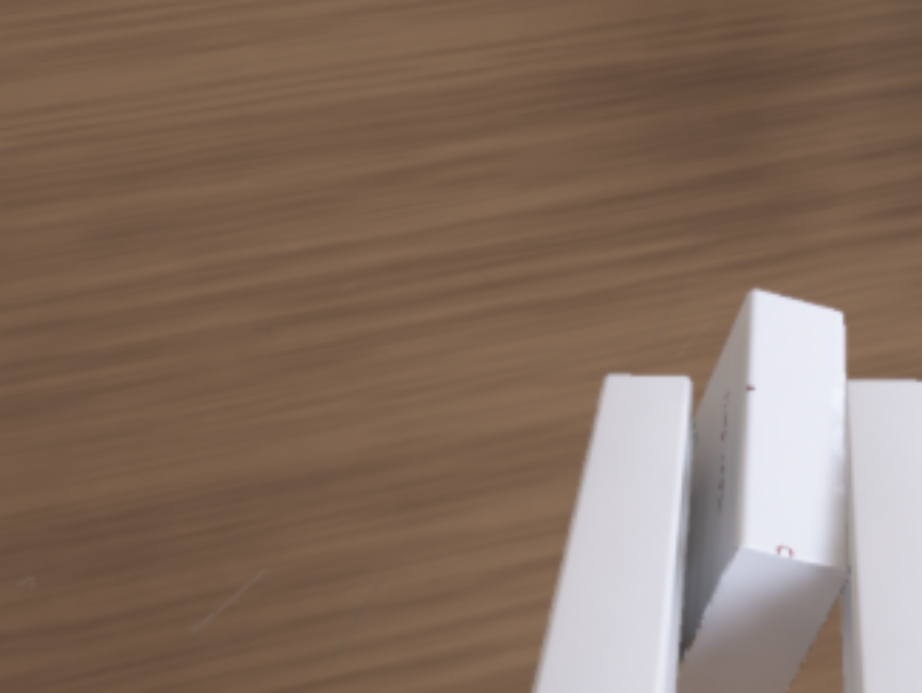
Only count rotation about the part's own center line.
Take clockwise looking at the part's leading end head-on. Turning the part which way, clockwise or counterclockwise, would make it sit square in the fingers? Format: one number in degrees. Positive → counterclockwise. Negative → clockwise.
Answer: -17
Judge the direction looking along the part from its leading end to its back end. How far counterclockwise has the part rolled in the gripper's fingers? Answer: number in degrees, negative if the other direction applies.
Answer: 17
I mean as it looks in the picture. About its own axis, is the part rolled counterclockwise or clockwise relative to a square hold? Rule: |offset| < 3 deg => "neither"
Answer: Clockwise
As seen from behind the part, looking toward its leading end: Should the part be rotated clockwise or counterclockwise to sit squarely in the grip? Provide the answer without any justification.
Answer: Counterclockwise
